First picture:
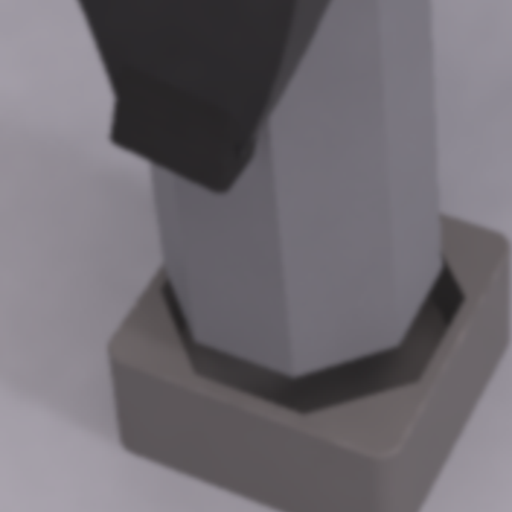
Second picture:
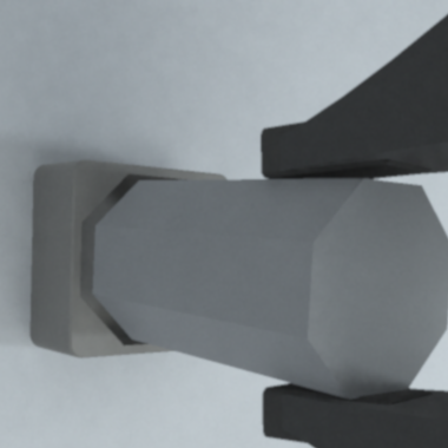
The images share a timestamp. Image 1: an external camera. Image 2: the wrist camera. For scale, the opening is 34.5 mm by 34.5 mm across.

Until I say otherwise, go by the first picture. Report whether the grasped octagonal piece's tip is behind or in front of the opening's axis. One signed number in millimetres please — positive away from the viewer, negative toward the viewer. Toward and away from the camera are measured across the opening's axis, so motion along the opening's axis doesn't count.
0.7

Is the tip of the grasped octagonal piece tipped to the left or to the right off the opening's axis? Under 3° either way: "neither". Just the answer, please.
neither

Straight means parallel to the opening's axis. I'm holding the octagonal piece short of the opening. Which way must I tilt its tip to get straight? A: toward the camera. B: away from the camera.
A

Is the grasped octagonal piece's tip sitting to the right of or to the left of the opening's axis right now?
left

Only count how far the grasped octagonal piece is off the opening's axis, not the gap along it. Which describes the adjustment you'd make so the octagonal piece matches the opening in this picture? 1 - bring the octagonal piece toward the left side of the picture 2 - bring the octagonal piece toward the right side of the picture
2

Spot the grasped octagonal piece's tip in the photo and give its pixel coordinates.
(301, 265)

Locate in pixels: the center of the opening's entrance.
(311, 293)

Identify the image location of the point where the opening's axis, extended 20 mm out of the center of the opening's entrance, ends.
(304, 177)

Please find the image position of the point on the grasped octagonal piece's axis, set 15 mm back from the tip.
(293, 180)

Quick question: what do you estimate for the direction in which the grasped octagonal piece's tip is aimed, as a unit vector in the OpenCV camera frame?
[0.11, 0.78, 0.61]

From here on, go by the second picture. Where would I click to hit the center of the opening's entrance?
(156, 260)

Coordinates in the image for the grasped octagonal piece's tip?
(163, 260)

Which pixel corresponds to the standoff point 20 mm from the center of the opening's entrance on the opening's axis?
(215, 264)

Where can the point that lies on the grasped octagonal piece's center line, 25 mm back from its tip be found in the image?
(242, 271)

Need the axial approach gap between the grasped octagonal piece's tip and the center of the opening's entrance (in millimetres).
4.3

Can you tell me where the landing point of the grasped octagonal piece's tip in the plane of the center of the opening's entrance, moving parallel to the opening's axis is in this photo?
(151, 260)

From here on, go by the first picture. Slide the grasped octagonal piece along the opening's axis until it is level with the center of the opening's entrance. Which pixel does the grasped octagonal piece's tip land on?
(302, 289)
